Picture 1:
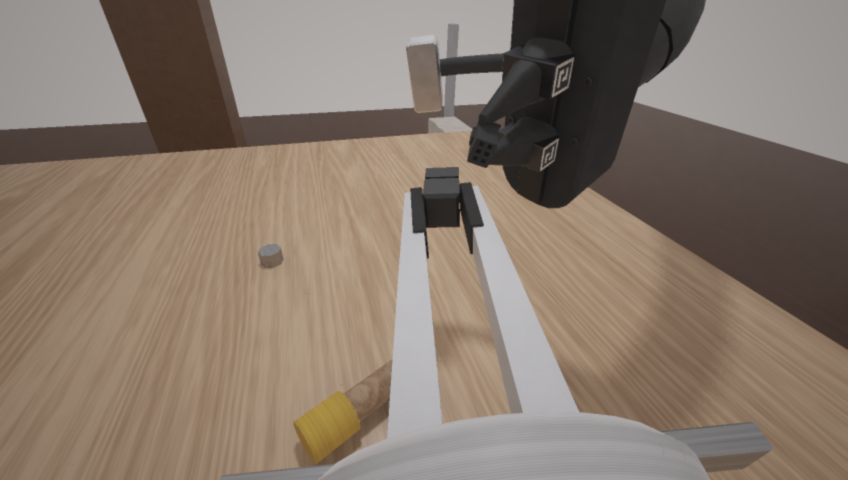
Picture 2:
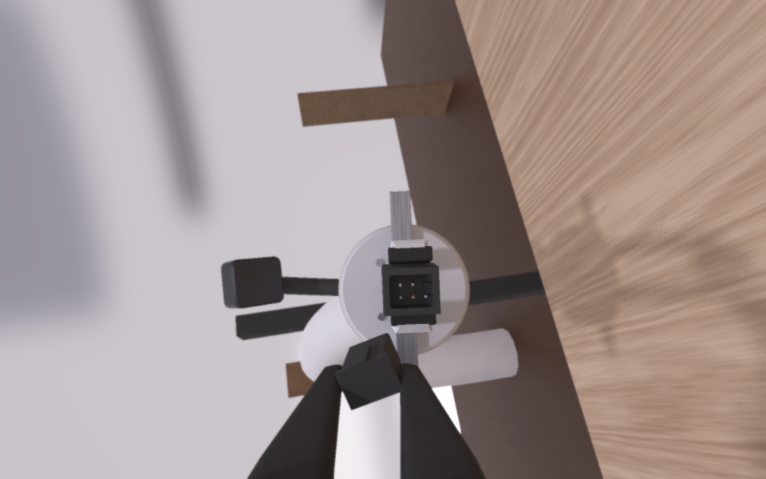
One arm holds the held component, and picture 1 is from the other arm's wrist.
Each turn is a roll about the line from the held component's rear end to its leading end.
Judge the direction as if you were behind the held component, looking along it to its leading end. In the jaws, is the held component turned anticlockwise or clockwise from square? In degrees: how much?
20° anticlockwise
